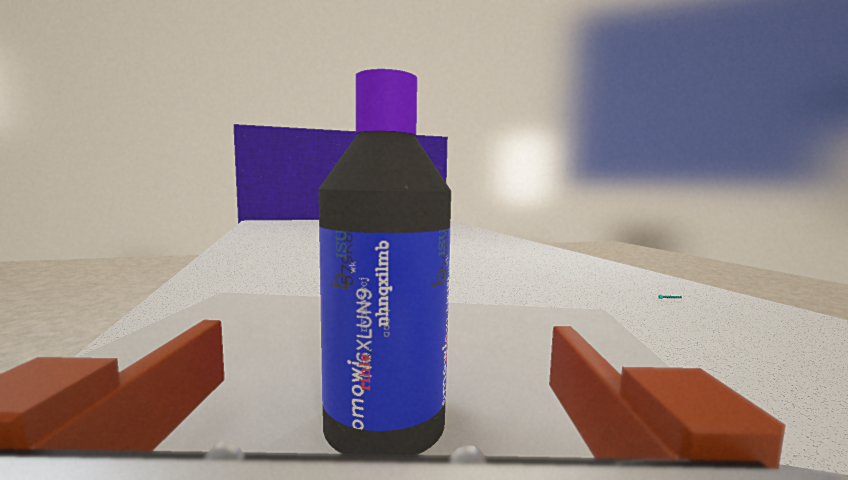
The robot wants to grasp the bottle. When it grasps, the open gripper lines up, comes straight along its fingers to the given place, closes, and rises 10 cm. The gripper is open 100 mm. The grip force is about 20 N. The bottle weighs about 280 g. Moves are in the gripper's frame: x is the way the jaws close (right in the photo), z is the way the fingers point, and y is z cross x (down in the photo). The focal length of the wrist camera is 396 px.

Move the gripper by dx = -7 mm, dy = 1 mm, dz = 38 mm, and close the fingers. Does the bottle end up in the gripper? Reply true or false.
false

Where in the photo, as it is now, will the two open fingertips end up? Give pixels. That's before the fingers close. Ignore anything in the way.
(255, 313) and (502, 317)

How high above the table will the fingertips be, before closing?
68 mm

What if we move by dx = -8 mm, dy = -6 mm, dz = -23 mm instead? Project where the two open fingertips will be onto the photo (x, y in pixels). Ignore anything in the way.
(147, 365) and (549, 372)

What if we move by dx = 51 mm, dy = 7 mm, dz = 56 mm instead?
(400, 314) and (622, 317)

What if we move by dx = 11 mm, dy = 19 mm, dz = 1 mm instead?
(263, 406) and (578, 411)

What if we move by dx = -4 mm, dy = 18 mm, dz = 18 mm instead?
(242, 375) and (520, 380)

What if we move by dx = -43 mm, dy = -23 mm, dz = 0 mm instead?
(79, 274) and (412, 280)

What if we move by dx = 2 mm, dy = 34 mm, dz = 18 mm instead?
(261, 415) and (534, 420)

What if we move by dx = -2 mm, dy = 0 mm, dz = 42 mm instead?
(269, 307) and (511, 311)
